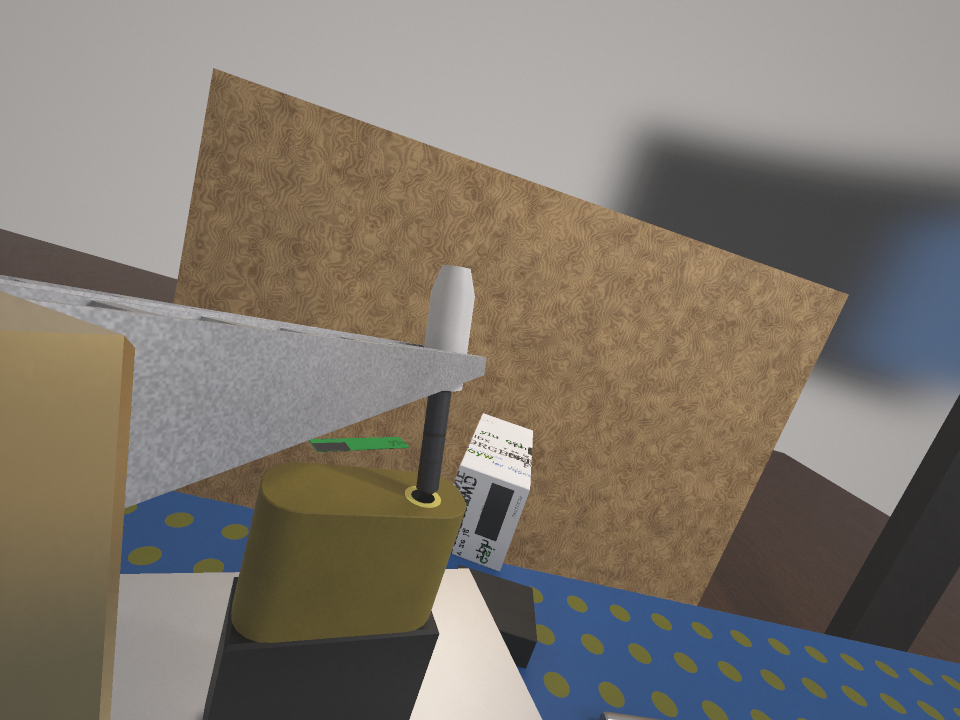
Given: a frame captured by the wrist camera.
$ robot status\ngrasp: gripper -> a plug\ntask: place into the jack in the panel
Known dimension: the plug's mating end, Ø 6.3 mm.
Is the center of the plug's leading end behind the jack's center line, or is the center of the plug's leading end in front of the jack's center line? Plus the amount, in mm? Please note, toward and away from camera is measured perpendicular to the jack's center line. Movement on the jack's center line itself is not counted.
0 mm
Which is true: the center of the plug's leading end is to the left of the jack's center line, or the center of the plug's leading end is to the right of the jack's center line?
Right
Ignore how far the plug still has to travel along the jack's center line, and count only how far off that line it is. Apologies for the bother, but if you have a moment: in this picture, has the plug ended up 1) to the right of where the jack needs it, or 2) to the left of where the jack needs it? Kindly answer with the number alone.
1
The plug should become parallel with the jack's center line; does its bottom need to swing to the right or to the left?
Left
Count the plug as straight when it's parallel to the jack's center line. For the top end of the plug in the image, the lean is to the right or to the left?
left
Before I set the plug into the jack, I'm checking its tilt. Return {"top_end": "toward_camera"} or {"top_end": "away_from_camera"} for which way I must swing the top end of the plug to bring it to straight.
{"top_end": "toward_camera"}
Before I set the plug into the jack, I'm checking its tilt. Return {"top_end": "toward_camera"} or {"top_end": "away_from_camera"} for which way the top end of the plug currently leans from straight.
{"top_end": "away_from_camera"}
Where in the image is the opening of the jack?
[423, 496]
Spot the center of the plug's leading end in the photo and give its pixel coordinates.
[427, 491]
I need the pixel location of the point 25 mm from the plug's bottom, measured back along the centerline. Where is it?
[438, 404]
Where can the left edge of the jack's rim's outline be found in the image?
[411, 493]
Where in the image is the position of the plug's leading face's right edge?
[434, 492]
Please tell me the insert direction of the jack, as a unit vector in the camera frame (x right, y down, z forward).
[-0.30, 0.93, 0.21]
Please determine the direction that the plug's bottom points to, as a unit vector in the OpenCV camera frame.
[-0.14, 0.99, 0.09]
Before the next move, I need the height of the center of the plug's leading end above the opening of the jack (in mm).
2 mm
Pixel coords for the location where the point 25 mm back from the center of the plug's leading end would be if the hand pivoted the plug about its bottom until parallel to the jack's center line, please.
[452, 410]
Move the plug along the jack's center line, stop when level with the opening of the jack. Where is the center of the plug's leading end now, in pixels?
[425, 497]
